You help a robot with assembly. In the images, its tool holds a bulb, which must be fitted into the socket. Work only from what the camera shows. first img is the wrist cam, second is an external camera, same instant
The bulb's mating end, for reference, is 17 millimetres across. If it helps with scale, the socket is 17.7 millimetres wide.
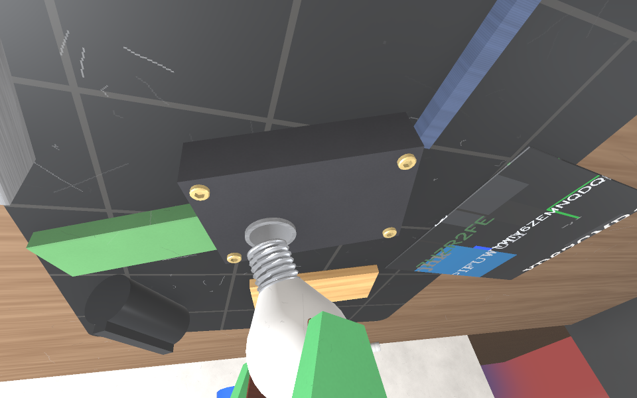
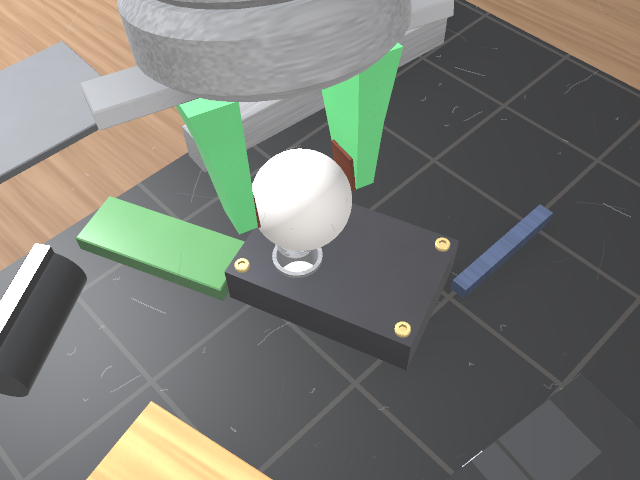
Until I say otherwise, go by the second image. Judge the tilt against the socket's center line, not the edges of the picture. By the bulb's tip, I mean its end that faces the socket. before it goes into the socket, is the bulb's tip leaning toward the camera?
no
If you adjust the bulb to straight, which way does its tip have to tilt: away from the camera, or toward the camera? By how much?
Toward the camera, 15 degrees
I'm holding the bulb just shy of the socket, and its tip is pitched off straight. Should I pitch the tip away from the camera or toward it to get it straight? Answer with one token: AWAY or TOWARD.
TOWARD
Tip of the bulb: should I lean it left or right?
Right.
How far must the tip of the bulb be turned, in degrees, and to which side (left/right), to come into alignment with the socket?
5 degrees, right
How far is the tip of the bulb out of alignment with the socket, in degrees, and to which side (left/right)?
5 degrees, left
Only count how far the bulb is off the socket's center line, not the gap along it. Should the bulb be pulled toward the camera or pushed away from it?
pulled
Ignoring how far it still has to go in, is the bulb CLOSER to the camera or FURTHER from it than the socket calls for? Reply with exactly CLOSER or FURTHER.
FURTHER
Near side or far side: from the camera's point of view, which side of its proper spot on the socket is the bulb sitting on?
Far side
